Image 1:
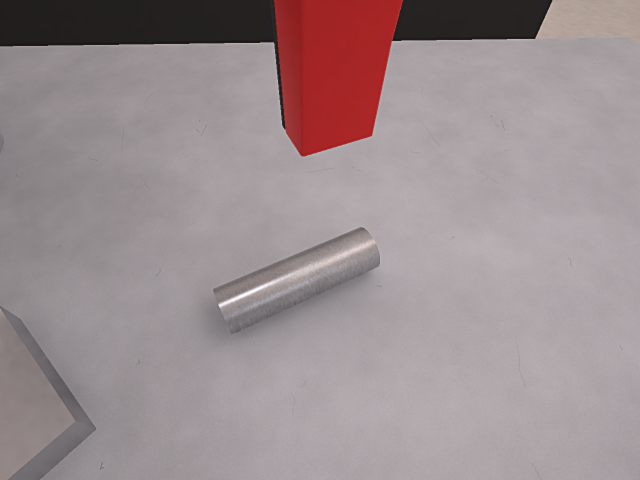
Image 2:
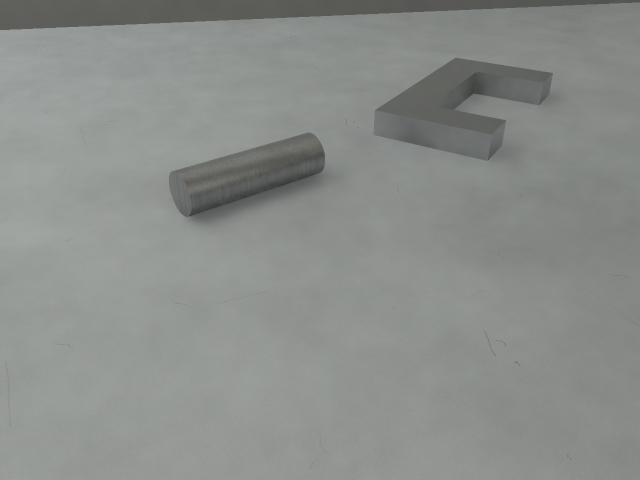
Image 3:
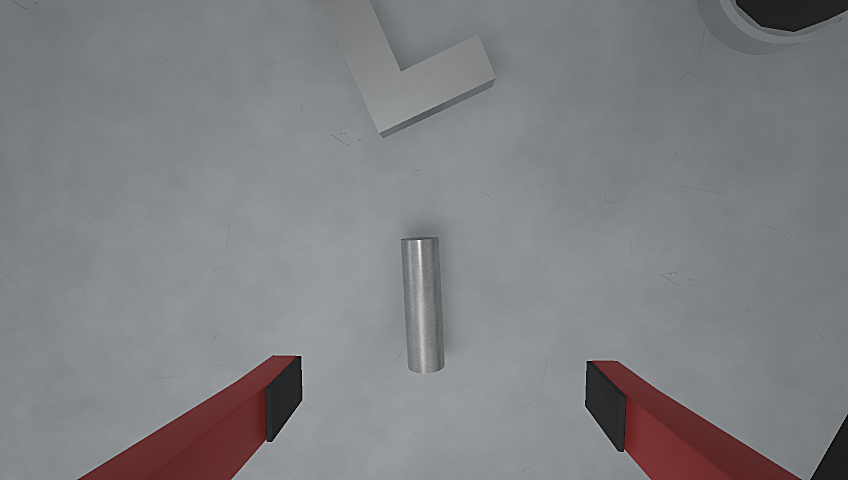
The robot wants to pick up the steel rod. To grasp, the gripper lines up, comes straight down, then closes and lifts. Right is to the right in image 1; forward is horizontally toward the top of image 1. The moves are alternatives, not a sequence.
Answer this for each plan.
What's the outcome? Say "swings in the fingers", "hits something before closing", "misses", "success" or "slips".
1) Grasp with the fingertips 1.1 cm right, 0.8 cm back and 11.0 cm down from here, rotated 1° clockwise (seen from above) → misses
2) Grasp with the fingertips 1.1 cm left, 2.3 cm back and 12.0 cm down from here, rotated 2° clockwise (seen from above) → slips
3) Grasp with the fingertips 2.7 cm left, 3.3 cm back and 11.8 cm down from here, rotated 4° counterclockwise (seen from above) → slips
